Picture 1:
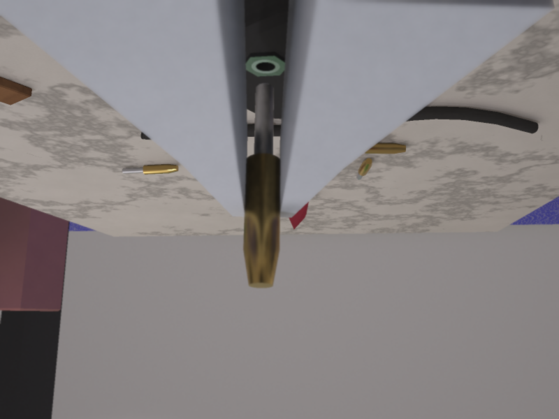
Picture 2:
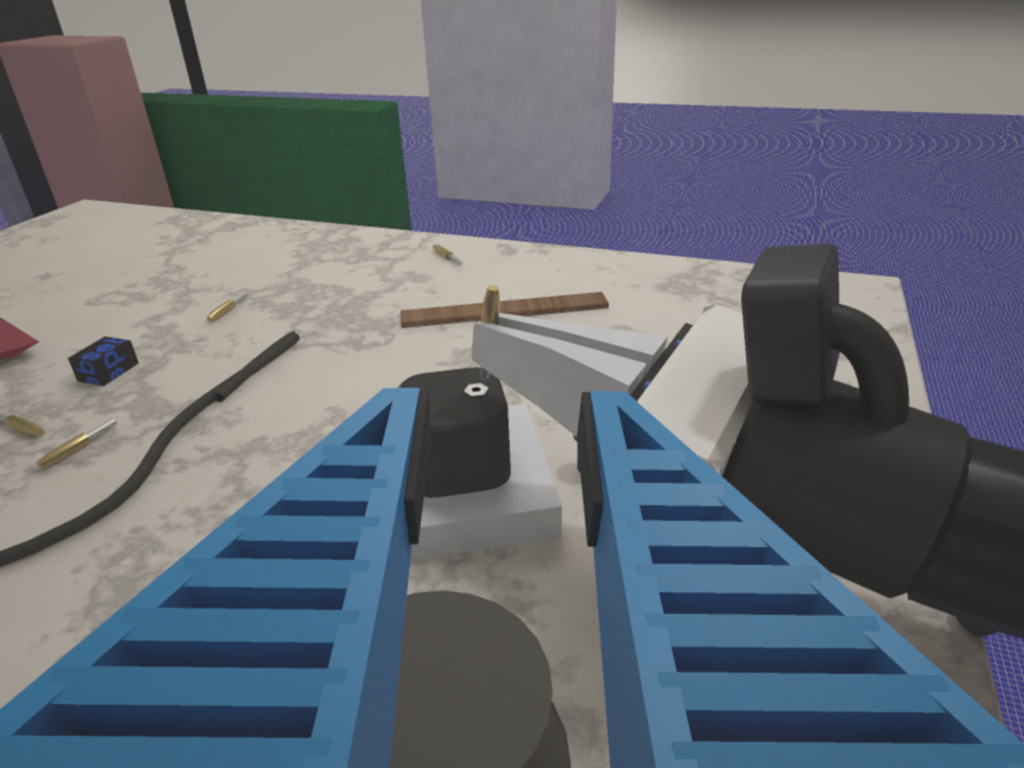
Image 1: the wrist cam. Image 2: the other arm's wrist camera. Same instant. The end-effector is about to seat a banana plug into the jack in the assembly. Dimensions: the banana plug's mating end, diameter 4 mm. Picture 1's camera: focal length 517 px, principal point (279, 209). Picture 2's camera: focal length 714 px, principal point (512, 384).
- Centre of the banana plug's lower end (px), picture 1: (264, 86)
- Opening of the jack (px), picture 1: (265, 66)
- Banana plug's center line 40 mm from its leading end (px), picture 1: (261, 264)
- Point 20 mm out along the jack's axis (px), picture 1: (264, 149)
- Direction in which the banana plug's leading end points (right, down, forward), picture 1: [0.01, -0.94, 0.35]
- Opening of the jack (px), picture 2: (476, 389)
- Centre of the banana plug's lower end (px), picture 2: (484, 377)
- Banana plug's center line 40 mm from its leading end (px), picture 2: (492, 296)
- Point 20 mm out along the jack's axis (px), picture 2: (473, 349)
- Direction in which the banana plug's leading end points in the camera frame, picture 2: [-0.10, 0.81, 0.58]
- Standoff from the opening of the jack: 7 mm
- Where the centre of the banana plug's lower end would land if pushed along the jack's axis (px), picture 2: (485, 391)
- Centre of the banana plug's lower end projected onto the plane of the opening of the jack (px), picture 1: (265, 56)
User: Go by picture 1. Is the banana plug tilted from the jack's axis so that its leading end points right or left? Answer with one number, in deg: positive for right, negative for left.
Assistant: 0
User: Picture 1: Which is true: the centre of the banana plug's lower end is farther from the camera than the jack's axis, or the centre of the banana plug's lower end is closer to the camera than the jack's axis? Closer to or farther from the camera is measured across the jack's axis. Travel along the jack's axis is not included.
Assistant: Closer
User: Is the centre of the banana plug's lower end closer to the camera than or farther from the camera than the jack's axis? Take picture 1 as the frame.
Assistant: Closer
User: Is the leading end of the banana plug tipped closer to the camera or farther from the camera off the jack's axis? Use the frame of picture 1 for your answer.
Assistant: Farther
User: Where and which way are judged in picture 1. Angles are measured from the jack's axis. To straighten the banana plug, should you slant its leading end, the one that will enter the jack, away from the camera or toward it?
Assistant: toward
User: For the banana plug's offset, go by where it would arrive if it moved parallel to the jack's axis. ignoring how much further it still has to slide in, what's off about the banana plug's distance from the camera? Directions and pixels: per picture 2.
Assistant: it's too close
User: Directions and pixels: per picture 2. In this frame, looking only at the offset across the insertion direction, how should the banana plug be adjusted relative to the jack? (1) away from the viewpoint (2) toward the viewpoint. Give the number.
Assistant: 1
